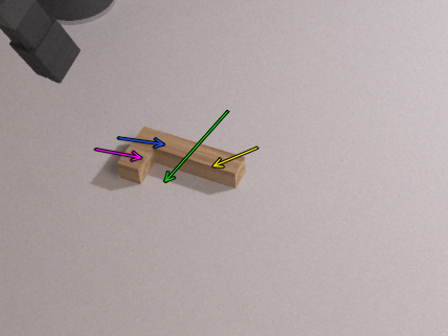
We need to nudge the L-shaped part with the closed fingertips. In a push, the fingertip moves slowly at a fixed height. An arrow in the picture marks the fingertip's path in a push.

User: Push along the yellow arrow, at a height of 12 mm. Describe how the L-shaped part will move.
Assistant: It slides, and turns clockwise by about 30° (seen from above).

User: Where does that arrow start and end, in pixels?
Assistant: From [257, 147] to [213, 166]
